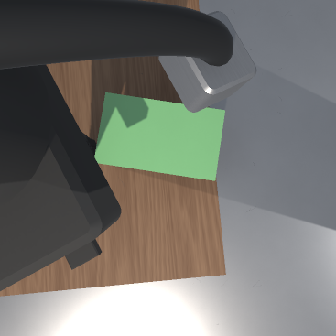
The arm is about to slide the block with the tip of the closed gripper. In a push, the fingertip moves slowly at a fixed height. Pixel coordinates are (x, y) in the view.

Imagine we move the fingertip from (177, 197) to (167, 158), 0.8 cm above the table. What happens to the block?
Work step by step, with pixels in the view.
In the view, it goes mostly up.
The center of mass is at (162, 140).
The push's line passes through the center of mass.
Pushing up, through the center of mass, slides it with almost no turn.
Answer: It slides along with almost no turn.
